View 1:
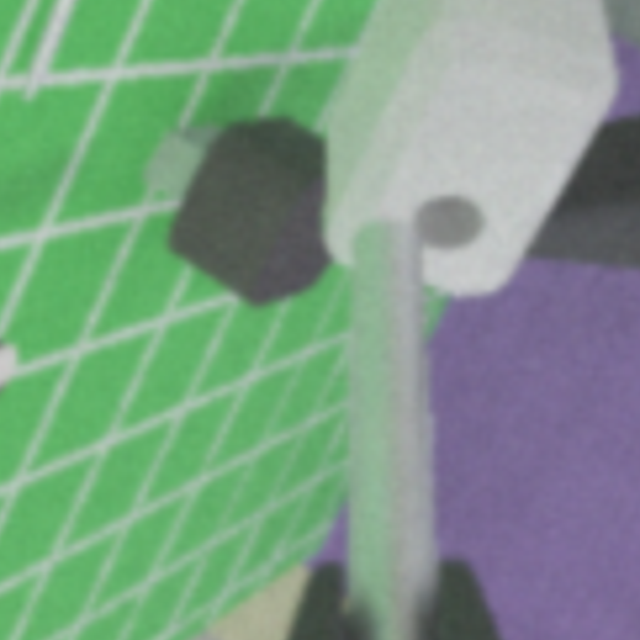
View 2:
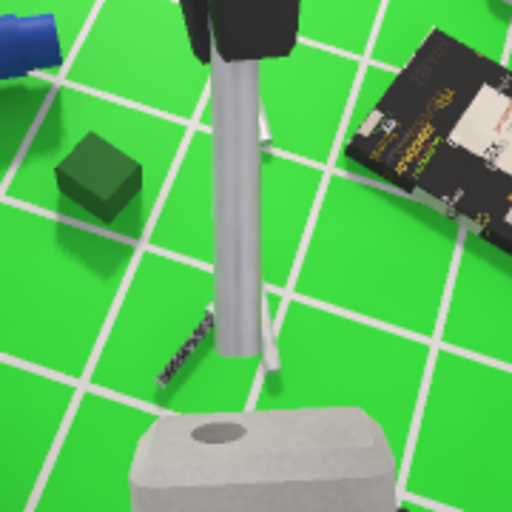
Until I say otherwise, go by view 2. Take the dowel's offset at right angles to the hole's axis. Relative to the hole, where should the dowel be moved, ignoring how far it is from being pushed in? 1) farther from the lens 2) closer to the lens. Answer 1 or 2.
2
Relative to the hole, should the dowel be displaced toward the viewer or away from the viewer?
Toward the viewer
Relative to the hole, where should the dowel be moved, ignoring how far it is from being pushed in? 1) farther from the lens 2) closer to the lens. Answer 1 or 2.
2
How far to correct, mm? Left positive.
3 mm
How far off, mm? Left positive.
-3 mm
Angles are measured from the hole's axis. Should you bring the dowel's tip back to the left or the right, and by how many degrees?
The right, 2°
